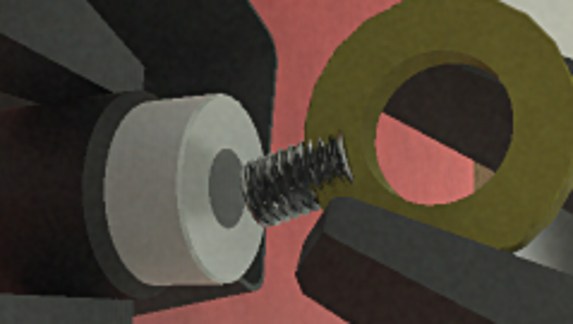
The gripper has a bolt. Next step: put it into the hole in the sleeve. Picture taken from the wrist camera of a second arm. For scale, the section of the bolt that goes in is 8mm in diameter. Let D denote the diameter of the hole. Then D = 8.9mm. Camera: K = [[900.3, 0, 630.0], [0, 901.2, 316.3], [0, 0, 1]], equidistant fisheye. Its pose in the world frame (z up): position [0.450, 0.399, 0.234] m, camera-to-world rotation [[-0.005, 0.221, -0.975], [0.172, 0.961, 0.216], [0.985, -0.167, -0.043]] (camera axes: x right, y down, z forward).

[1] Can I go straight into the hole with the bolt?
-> Not yet. Swing the bolt's back end 15.4° toward the bottom of the picture and 2.7° toward the viewer, pivoting on its tip. Shift the bolt 0.001 m toward the top of the picture and 0.001 m toward the viewer. Then guide it straight in.
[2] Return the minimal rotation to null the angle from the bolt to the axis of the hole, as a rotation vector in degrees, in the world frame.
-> [-15, 4, 0]
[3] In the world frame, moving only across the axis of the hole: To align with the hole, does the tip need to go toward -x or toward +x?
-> +x
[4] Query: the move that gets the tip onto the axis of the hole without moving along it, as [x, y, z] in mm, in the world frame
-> [0.9, -1.0, 0.1]
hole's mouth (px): (227, 188)
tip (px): (256, 195)
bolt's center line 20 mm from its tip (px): (421, 137)
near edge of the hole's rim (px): (208, 189)
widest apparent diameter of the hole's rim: 80 px
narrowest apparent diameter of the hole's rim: 37 px
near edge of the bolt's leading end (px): (242, 196)
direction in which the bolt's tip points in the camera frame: [-0.96, 0.28, 0.05]
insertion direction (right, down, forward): [-1.00, 0.01, 0.05]
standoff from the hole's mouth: 0.003 m
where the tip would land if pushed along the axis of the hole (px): (232, 196)
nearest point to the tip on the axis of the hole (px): (252, 186)
